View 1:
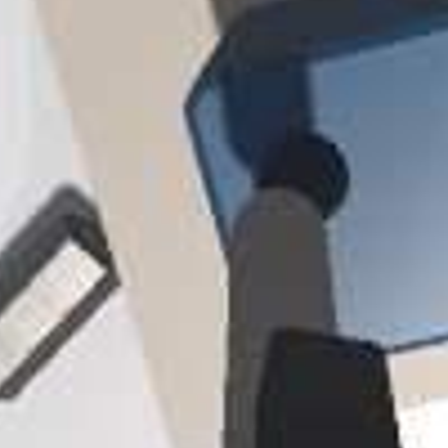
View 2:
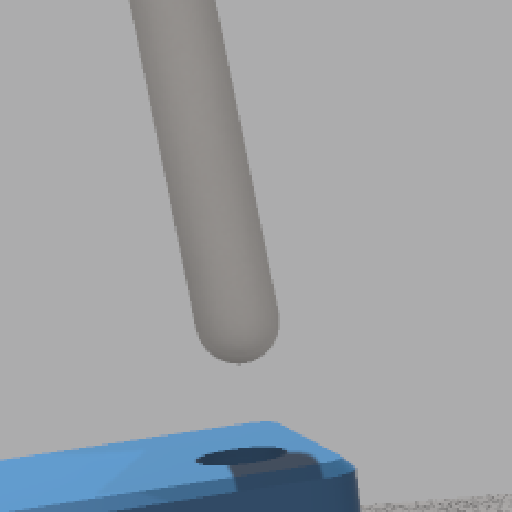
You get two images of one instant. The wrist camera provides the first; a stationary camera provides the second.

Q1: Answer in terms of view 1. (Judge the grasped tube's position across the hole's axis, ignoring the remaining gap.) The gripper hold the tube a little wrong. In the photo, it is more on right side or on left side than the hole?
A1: Left side
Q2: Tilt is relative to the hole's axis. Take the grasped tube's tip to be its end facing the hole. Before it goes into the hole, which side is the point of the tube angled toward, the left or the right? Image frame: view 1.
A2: It's angled toward the left.
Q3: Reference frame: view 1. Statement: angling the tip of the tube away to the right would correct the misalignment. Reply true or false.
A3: true
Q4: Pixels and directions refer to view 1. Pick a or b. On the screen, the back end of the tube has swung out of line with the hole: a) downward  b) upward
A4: a
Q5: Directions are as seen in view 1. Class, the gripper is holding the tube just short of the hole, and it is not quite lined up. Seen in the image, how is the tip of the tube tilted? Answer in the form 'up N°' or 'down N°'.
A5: up 2°
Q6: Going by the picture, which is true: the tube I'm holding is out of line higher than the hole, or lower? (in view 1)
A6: lower
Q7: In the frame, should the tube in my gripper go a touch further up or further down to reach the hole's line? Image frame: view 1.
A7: up
